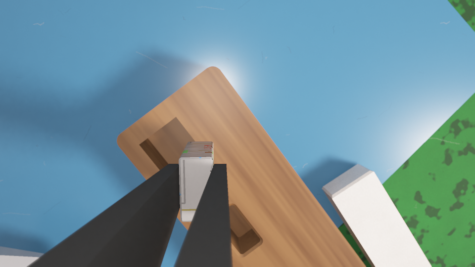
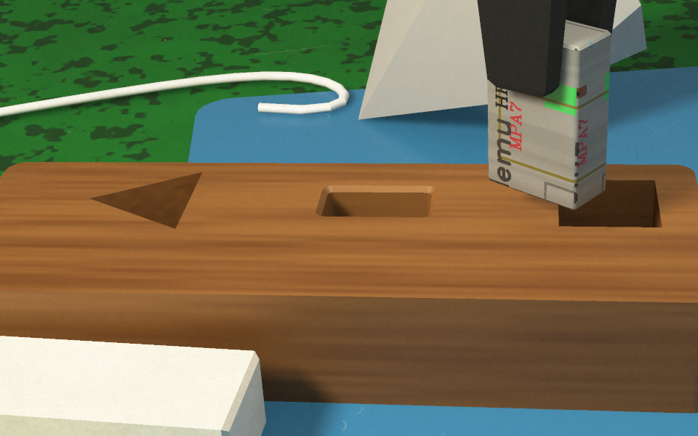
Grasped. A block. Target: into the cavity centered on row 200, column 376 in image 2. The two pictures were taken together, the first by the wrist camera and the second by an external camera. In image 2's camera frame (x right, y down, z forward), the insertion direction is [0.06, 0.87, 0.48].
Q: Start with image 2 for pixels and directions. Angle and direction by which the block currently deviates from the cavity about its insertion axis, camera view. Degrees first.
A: 37° clockwise
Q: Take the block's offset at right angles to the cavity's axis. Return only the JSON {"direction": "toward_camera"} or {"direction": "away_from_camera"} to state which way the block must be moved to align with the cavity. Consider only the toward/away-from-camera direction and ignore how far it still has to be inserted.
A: {"direction": "away_from_camera"}
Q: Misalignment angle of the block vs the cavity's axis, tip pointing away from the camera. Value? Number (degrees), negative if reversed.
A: 0
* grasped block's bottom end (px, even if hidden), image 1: x=200, y=166
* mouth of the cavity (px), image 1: x=237, y=230
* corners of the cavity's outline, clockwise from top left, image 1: x=212, y=219, x=232, y=204, x=261, y=241, x=241, y=256
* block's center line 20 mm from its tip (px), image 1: x=198, y=177
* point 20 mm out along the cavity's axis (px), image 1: x=239, y=248
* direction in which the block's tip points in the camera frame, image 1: [-0.07, -0.13, 0.99]
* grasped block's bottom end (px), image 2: x=546, y=186
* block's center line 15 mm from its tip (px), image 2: x=546, y=126
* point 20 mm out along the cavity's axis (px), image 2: x=372, y=125
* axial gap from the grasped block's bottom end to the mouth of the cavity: 8.1 mm
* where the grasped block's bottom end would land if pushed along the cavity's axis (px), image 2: x=545, y=217
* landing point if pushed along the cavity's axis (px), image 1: x=201, y=162
